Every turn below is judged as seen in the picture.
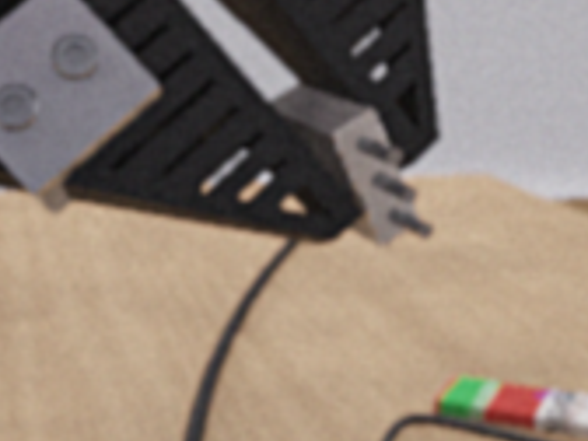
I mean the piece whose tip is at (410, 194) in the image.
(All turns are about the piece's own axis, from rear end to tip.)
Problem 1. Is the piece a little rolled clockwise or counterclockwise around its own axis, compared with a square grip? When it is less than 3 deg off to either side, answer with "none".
Clockwise
